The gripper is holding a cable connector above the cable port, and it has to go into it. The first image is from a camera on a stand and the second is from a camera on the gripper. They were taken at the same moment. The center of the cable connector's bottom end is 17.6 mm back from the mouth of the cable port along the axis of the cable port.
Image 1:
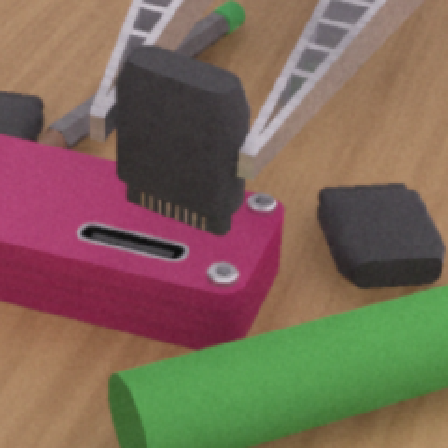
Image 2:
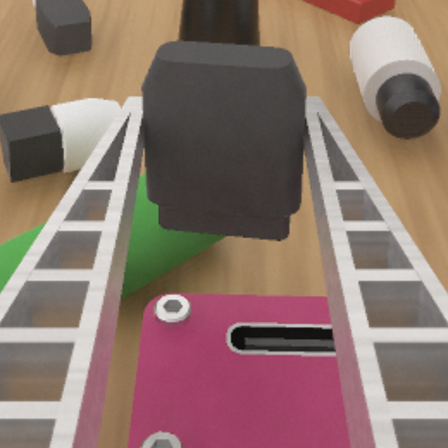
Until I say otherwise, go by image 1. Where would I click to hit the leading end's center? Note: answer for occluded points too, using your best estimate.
(178, 213)
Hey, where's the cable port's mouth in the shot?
(132, 242)
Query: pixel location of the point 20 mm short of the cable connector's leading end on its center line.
(181, 133)
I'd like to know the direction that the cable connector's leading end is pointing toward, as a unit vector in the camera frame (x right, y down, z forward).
[-0.10, 0.69, 0.72]
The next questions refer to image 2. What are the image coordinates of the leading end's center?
(223, 227)
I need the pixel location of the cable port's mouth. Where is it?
(297, 339)
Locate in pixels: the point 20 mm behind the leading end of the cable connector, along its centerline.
(223, 131)
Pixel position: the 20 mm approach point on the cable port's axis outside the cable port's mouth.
(306, 254)
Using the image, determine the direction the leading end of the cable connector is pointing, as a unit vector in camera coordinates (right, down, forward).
[0.00, 0.92, 0.40]
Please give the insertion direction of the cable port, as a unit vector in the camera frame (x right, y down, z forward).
[-0.03, 0.89, 0.45]
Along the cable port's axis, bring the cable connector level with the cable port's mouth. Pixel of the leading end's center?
(220, 299)
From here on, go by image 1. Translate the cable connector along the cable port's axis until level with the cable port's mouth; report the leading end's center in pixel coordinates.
(177, 279)
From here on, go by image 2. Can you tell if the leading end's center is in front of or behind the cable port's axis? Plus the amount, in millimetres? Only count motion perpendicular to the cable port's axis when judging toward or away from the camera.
8.1 mm behind
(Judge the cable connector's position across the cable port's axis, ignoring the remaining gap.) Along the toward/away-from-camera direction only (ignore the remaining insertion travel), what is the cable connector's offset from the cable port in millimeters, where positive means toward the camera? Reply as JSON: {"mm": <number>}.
{"mm": -8.1}
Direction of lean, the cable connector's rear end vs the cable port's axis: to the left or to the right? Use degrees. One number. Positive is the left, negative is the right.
2
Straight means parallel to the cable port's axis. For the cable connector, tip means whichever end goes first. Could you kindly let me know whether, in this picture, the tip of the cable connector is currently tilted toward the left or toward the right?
The tip is tilted toward the right.
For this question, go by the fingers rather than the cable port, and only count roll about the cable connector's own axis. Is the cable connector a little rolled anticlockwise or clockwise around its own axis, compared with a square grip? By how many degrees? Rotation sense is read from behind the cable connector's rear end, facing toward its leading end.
9 deg clockwise
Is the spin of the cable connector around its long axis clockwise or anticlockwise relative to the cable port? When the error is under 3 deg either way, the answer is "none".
clockwise
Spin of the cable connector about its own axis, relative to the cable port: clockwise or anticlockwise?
clockwise
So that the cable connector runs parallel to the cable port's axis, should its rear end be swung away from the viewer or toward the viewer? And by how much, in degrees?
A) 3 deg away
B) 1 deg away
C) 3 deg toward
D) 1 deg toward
C
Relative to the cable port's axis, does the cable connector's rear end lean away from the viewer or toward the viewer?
away
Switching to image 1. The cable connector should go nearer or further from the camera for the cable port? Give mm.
Further, 13.7 mm.
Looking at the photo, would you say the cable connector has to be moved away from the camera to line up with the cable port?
Yes
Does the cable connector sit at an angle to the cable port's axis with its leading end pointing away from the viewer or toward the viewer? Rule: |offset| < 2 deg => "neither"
away
